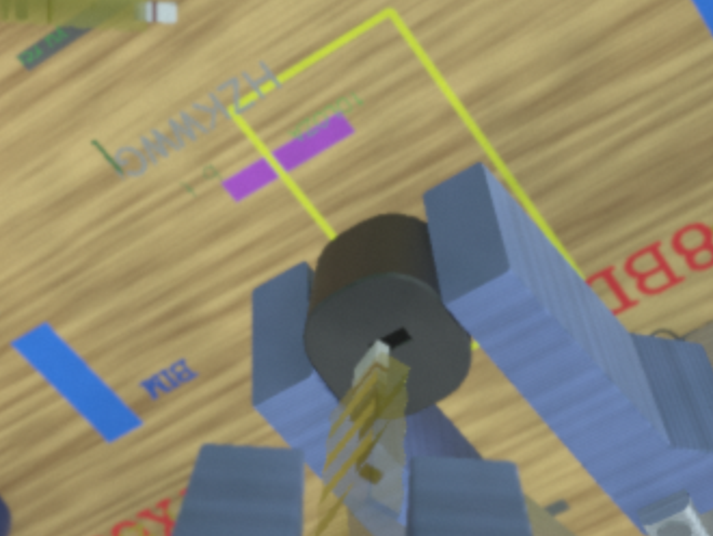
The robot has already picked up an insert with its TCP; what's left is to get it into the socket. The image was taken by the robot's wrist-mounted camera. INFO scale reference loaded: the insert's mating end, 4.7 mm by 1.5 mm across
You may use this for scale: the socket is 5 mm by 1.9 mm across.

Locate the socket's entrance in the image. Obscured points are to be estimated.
(389, 342)

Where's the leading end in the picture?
(371, 357)

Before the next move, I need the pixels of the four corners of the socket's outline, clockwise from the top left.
(367, 346), (403, 327), (411, 339), (376, 358)

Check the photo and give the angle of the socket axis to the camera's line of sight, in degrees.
32.1

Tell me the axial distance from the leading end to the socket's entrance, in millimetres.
6

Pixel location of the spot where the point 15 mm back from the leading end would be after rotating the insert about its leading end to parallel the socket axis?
(364, 437)

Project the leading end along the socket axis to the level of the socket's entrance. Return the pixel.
(374, 327)

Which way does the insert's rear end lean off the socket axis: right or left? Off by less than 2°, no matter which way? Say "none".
none

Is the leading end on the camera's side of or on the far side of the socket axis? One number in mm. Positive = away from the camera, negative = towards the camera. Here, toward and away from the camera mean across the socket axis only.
-2

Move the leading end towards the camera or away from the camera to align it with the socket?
away

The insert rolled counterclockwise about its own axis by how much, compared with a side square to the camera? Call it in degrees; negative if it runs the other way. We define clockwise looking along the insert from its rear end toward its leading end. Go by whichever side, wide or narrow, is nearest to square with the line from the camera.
-29.0

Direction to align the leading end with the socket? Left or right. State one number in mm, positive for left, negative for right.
-2

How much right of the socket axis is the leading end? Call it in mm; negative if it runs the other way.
-2

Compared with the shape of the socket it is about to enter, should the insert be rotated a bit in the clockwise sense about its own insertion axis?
Yes

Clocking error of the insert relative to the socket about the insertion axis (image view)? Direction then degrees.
CCW 23.3 deg
